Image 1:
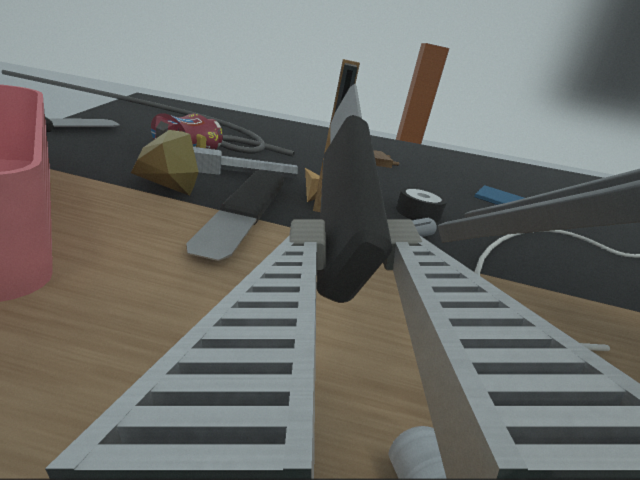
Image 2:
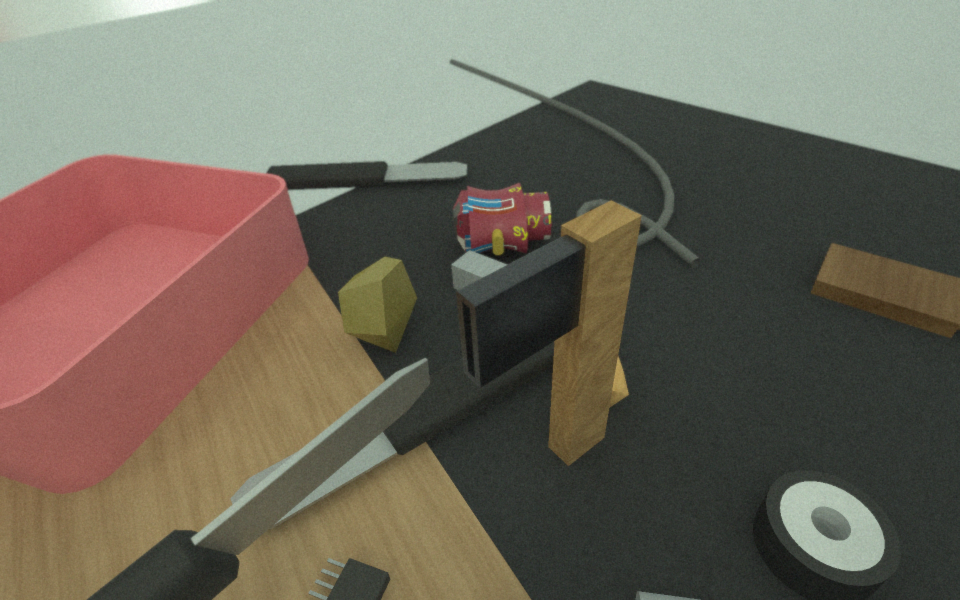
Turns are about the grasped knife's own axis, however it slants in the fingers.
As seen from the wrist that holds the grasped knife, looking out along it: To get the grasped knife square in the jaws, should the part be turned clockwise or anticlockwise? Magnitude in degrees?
29° anticlockwise
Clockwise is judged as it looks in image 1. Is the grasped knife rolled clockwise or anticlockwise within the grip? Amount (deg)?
29° clockwise
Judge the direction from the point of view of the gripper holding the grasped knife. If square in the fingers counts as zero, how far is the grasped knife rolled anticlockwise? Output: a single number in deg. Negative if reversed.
-29
